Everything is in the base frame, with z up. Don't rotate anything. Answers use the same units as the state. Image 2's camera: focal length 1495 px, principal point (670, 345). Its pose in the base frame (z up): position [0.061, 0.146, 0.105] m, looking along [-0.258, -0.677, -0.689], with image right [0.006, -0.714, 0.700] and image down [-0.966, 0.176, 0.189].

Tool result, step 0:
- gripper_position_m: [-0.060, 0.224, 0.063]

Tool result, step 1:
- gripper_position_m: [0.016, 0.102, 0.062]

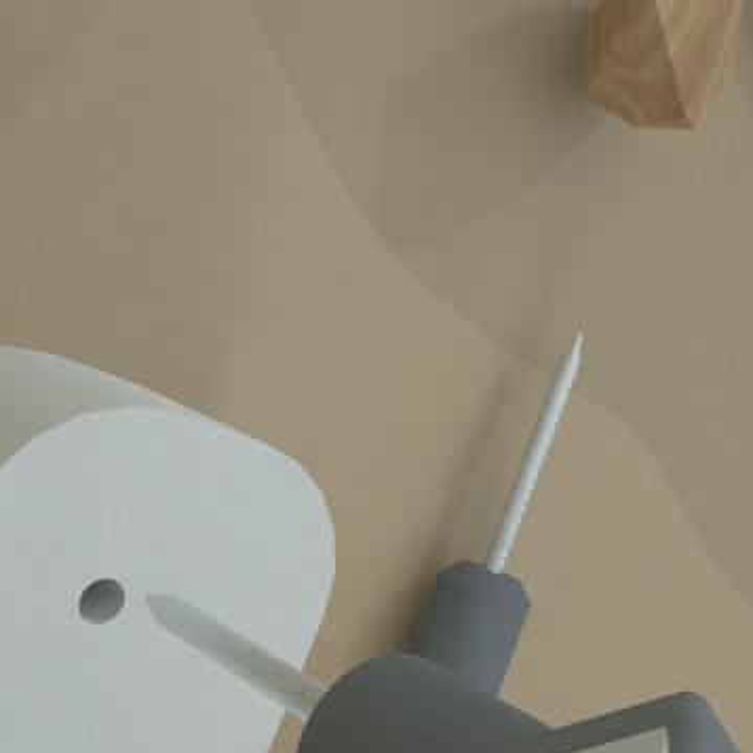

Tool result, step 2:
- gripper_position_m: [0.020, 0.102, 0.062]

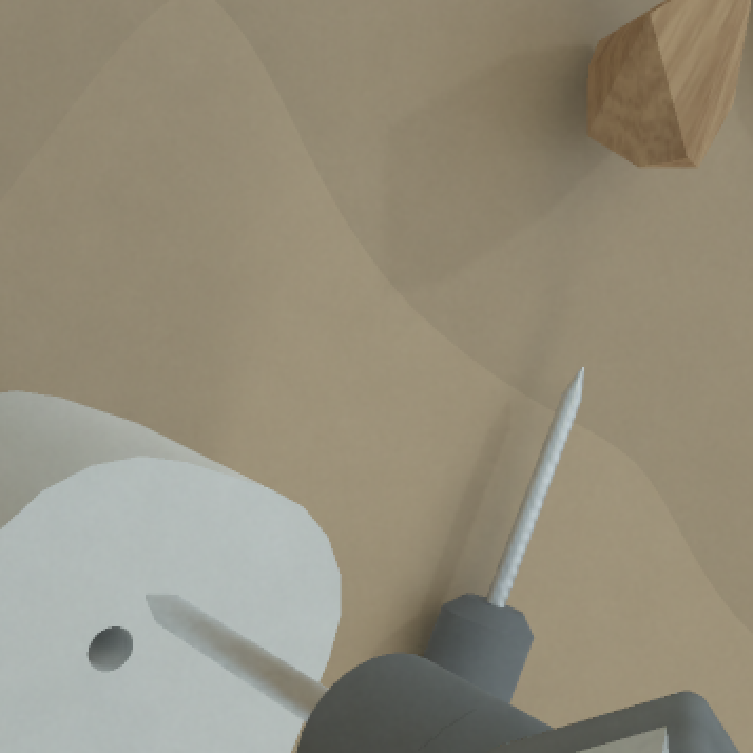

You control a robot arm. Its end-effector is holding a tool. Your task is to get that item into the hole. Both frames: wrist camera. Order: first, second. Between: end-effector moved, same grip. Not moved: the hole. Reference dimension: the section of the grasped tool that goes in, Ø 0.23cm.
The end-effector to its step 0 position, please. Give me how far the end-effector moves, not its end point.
[-0.080, 0.122, 0.001]

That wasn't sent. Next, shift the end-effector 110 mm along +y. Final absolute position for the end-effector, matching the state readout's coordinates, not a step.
[0.020, 0.212, 0.062]
